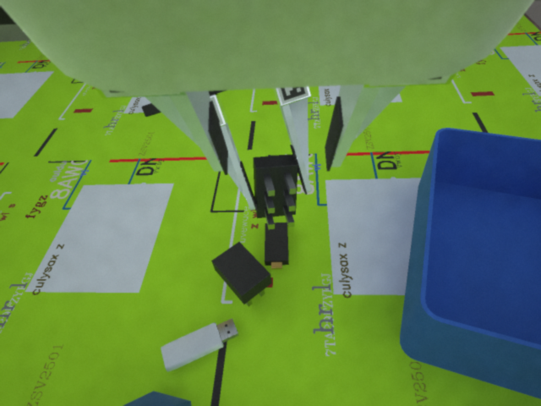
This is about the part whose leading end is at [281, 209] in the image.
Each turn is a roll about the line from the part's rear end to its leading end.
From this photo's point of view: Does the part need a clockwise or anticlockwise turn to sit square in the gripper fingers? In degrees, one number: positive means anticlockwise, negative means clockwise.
15
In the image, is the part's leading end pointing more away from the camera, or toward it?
toward
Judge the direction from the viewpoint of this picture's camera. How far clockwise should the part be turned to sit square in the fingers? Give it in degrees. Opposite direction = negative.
-15
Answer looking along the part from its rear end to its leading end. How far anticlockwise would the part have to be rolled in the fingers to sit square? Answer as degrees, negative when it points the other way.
-15
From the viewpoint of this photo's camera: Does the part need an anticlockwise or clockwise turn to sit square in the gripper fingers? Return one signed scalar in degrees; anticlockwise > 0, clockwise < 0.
15
